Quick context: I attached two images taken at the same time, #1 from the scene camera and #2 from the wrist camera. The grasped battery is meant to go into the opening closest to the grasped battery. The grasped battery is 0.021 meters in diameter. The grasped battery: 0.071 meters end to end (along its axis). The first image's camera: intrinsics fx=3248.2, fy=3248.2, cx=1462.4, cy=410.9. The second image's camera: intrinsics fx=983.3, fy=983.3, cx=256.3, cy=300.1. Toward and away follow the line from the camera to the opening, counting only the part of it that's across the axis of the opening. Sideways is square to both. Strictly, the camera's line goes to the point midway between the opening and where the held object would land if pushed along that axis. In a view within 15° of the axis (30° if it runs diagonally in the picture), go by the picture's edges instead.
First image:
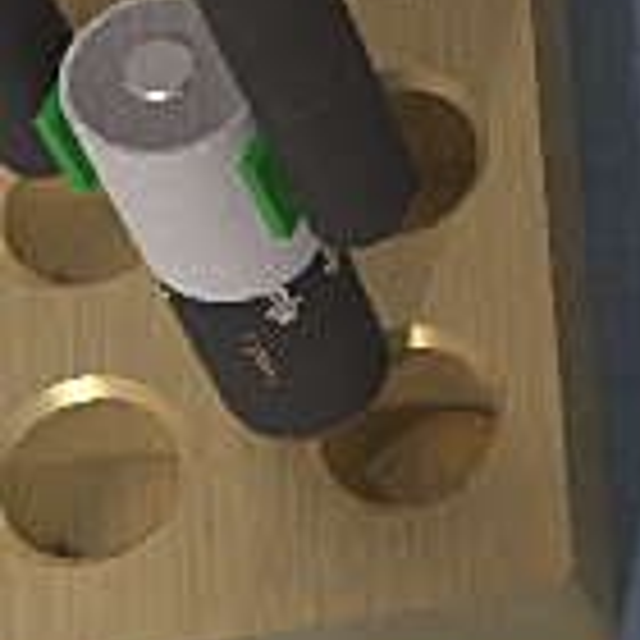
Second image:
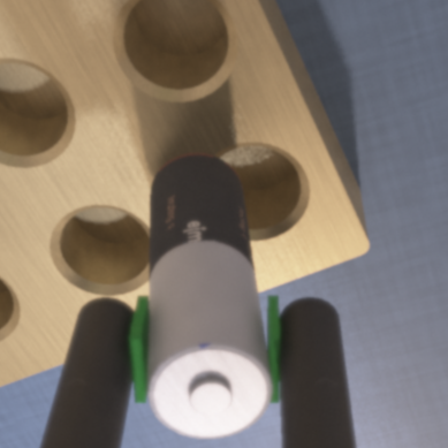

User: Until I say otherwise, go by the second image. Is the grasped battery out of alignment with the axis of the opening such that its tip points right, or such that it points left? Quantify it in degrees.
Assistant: 5° left

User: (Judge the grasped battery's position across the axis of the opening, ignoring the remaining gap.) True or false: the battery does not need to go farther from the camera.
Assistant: False

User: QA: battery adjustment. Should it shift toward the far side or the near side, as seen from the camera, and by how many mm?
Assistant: Far side, 1.3 mm

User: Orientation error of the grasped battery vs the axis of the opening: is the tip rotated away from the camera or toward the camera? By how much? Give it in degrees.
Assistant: 2° away

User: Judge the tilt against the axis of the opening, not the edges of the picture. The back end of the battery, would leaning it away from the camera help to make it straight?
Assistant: Yes

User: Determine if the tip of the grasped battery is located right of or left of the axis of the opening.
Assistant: Left

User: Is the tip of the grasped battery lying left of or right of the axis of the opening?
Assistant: Left
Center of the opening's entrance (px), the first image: (403, 419)
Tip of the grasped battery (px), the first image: (304, 367)
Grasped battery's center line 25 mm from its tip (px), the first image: (258, 273)
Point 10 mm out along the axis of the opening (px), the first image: (380, 384)
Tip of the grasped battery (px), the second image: (196, 194)
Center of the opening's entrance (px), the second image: (253, 193)
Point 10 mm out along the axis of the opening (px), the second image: (252, 215)
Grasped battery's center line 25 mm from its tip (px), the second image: (200, 252)
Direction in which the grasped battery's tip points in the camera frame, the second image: [-0.08, -0.57, 0.82]
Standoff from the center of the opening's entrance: 4.2 mm
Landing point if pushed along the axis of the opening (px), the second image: (197, 184)
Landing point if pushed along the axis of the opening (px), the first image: (314, 382)
